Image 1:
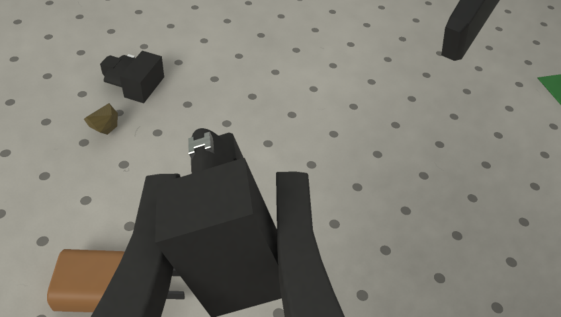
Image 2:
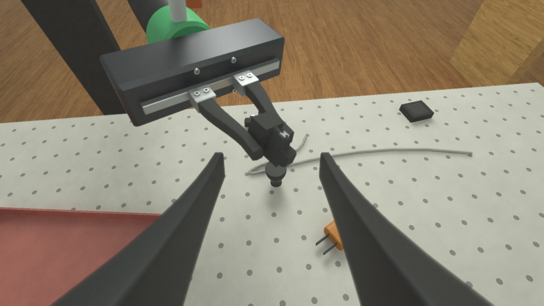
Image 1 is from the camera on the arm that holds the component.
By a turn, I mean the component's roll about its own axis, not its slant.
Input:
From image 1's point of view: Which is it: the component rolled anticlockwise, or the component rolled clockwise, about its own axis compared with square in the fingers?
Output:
anticlockwise

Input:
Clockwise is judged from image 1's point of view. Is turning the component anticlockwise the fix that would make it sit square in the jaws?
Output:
no

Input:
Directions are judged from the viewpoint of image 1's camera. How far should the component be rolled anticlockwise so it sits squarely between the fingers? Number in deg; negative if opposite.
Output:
-15

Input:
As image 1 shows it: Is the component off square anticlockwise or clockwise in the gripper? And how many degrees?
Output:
15° anticlockwise
